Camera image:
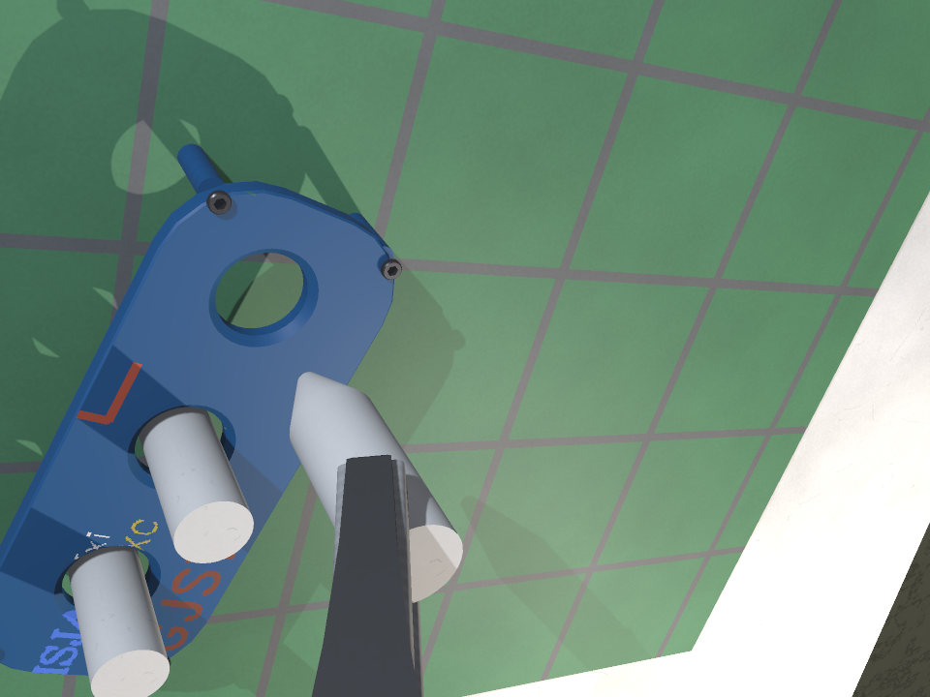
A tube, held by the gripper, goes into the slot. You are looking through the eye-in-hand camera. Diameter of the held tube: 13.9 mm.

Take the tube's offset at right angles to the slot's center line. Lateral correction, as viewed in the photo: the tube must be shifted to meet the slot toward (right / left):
Right
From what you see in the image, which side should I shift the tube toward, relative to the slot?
The right
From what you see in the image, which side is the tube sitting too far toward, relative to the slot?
The left
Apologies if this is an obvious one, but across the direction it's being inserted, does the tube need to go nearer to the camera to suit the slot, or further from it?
nearer
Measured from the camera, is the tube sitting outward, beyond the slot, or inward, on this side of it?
Outward
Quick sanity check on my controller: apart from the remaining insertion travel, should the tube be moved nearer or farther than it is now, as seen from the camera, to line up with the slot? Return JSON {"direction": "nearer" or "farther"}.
{"direction": "nearer"}
